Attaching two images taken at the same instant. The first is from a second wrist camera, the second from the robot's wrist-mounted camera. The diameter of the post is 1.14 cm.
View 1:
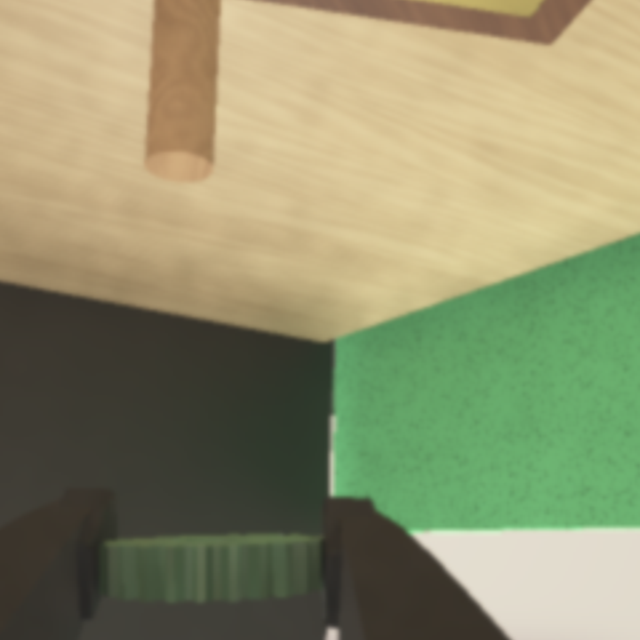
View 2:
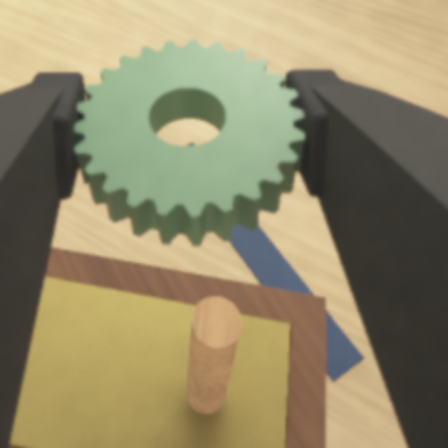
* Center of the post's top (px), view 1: (179, 167)
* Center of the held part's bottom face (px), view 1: (212, 539)
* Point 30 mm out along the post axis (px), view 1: (170, 345)
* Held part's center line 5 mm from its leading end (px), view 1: (213, 571)
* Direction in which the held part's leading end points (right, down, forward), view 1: [-0.02, -1.00, 0.08]
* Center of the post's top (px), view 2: (216, 321)
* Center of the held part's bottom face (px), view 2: (188, 147)
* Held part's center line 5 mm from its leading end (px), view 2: (187, 126)
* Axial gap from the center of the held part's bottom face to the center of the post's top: 60 mm
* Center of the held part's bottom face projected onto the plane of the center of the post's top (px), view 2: (181, 296)
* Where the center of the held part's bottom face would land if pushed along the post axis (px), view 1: (227, 184)
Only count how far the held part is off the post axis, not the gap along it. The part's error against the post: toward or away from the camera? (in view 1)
Away
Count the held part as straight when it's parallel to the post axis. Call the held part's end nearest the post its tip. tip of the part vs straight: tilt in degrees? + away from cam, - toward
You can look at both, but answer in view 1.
-4°
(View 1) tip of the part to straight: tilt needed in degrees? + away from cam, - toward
+4°
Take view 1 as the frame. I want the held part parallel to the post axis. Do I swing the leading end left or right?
Right
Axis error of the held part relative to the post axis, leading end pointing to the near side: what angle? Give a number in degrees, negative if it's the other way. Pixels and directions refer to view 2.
4
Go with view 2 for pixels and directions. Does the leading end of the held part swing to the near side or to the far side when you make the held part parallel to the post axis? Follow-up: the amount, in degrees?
Far side, 4°
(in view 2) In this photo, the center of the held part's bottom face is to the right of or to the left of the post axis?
Left
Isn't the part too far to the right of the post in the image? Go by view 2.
No
